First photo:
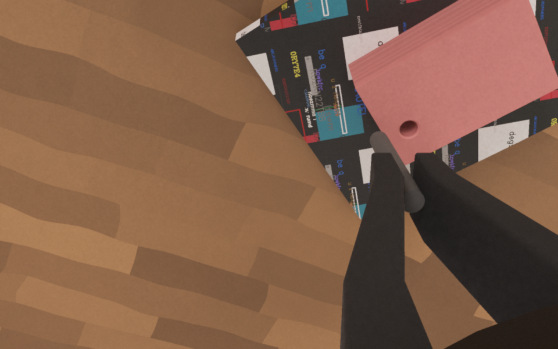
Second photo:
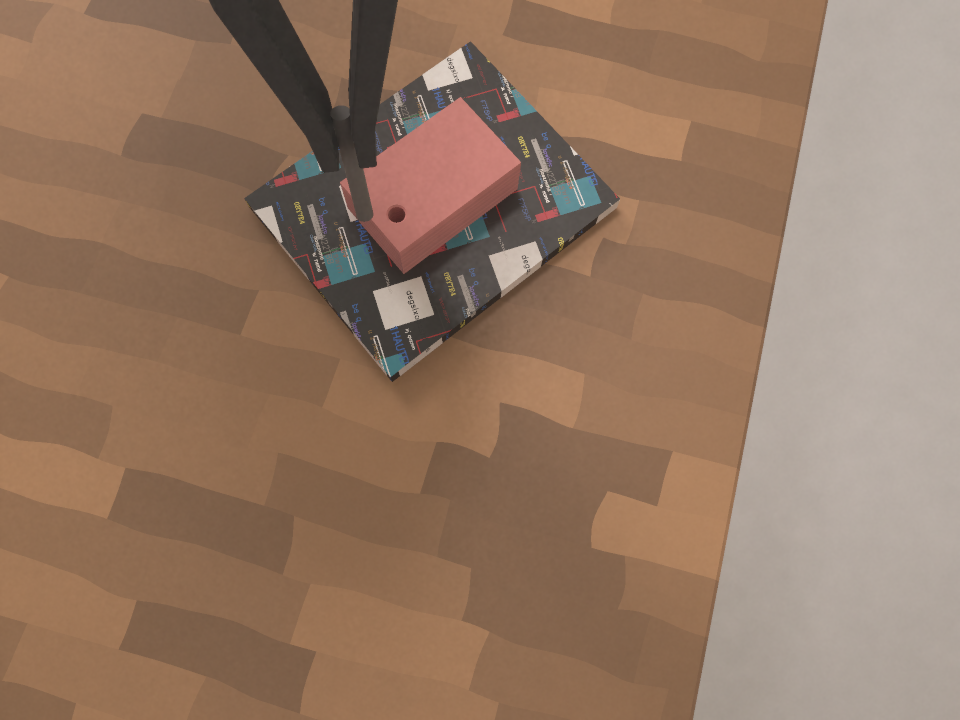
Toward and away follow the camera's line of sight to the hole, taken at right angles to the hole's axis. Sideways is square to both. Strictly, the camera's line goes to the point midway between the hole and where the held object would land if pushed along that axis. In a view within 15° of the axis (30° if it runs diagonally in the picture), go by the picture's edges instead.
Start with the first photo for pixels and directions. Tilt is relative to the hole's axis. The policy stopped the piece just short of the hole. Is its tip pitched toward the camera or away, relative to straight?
Its tip is pitched away from the camera.
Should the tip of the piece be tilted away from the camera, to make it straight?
No
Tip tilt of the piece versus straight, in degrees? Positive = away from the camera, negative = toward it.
+11°
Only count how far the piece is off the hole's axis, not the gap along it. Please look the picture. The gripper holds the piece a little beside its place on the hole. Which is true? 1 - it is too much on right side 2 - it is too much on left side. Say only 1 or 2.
2
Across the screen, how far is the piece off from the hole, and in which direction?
12.4 mm to the left
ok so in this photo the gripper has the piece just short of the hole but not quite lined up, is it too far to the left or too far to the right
too far to the left
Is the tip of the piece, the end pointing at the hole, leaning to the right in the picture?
No
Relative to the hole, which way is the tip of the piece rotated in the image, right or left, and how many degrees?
Left, 4 degrees
